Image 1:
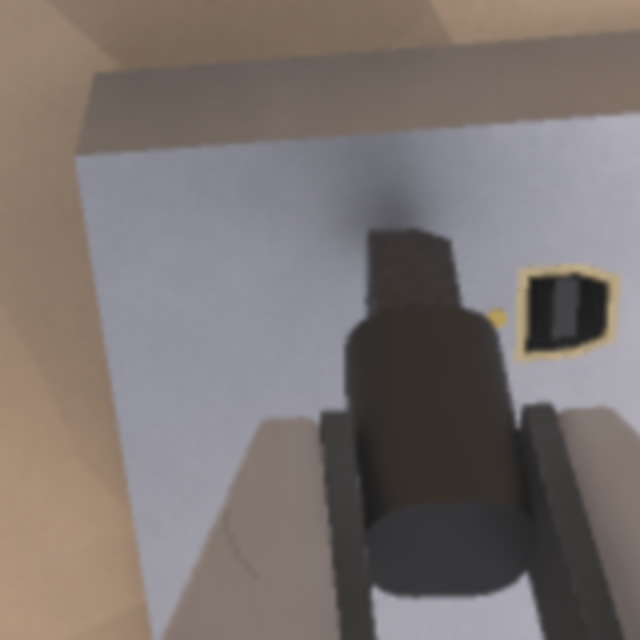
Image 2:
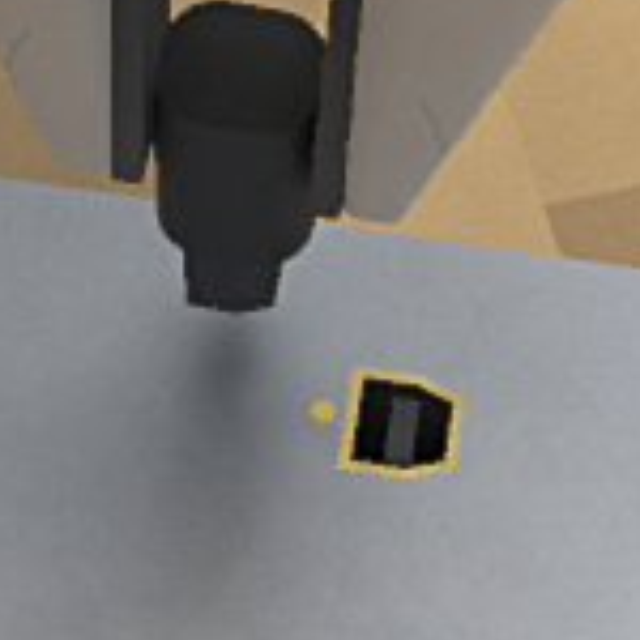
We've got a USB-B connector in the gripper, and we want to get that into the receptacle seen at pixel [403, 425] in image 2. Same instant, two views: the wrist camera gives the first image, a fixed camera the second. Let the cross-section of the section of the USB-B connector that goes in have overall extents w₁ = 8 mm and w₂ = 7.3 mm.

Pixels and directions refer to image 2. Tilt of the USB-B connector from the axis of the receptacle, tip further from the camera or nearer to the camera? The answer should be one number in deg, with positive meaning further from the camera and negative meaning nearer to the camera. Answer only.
10

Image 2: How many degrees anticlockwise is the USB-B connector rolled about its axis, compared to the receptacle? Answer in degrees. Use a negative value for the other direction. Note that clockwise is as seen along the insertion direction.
-3

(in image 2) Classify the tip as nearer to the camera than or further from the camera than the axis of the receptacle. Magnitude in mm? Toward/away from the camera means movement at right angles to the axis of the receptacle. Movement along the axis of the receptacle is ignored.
further, 9.9 mm

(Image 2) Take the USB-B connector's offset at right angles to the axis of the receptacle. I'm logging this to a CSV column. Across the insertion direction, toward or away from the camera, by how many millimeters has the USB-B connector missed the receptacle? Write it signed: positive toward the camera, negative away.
-9.9
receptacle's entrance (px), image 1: [567, 312]
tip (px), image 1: [407, 263]
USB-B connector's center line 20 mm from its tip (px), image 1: [429, 422]
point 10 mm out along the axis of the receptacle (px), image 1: [588, 368]
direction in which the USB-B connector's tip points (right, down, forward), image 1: [-0.01, -0.71, 0.71]
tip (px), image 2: [237, 271]
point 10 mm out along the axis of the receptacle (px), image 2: [414, 357]
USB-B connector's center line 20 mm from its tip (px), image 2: [239, 155]
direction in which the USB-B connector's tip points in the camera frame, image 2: [0.03, 0.34, 0.94]
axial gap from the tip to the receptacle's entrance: 5.3 mm
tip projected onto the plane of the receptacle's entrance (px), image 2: [234, 308]
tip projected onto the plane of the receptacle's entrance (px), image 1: [401, 236]
